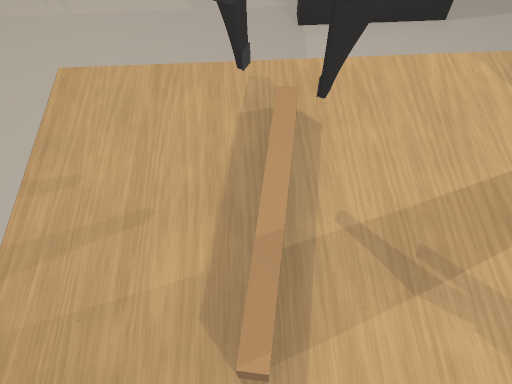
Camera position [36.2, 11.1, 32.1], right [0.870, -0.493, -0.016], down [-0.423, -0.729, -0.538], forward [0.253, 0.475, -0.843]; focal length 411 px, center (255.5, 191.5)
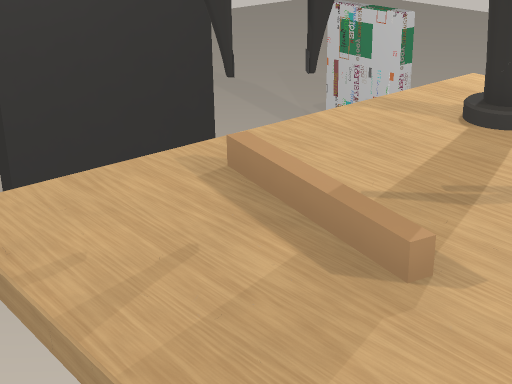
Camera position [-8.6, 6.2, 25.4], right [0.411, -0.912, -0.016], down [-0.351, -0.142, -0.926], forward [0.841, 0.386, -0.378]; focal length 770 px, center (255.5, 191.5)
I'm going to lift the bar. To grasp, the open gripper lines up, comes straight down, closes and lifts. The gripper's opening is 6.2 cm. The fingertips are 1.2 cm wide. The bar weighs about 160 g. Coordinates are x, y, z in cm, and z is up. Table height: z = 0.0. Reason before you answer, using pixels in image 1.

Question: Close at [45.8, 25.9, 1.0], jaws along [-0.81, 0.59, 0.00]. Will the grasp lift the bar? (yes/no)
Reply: Open fingertips: [237, 210] and [308, 216]
Their height above the table: 1.0 cm
Way in: clear.
The fingers overlap it by 2.0 cm from their tips.
Width at the pads: 2.1 cm
Once gripped, the pads press on it head-on.
Weight: about 160 g
Center of mass: [273, 208], 0.1 cm horizontally from the middle of where it's gripped
The pads can hold that.
Answer: yes
